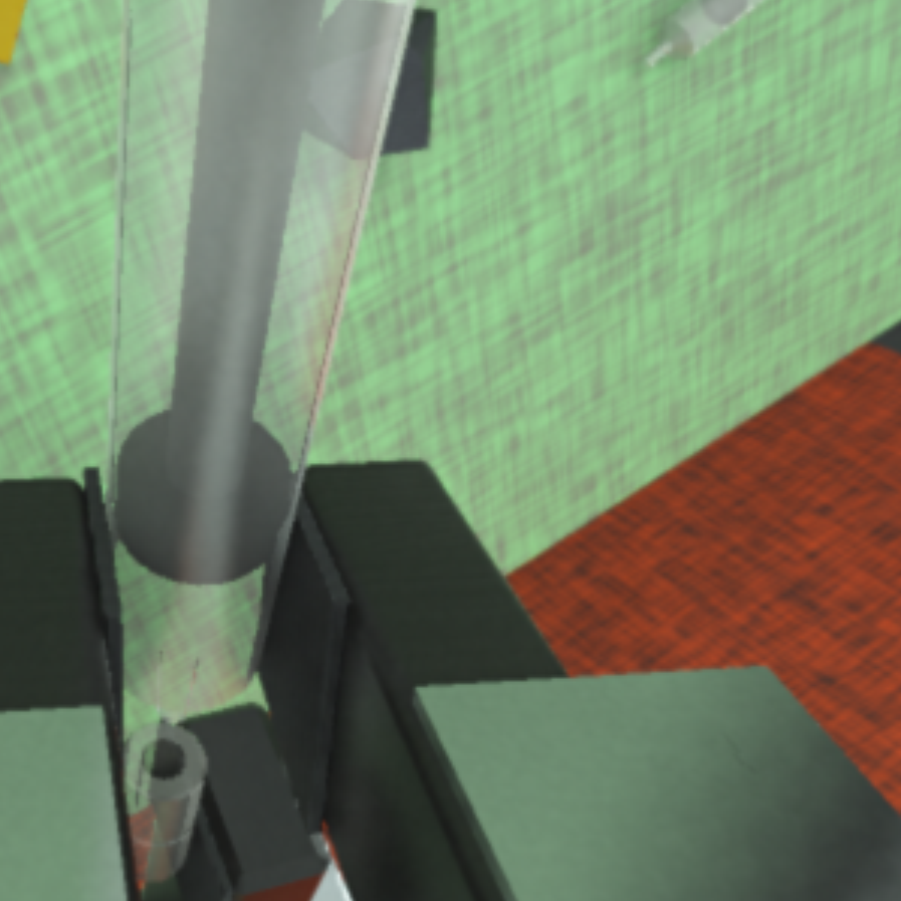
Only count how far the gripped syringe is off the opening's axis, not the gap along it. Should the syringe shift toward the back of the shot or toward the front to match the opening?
Toward the front
